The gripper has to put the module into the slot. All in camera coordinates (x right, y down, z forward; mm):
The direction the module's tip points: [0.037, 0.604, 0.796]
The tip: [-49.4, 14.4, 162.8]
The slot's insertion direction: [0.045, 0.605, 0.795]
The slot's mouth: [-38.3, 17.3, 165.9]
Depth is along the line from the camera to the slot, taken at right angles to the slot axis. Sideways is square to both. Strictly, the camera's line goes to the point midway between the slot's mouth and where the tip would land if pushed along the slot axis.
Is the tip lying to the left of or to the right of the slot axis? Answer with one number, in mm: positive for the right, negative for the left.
-9.1
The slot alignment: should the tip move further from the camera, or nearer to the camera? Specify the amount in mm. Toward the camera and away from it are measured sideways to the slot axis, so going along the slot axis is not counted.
5.8 mm nearer
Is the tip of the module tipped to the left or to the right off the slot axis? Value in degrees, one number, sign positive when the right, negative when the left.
-0.3
